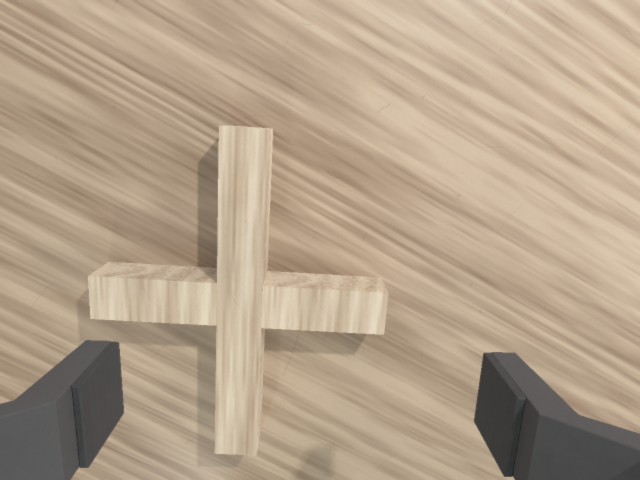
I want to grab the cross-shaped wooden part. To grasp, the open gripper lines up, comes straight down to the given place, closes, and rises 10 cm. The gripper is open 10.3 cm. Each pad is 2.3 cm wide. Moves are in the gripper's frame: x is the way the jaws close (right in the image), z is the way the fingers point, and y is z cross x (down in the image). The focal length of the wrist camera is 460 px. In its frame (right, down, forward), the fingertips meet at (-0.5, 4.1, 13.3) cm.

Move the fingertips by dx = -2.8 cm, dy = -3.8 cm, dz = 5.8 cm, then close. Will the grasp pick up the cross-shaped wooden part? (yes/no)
no
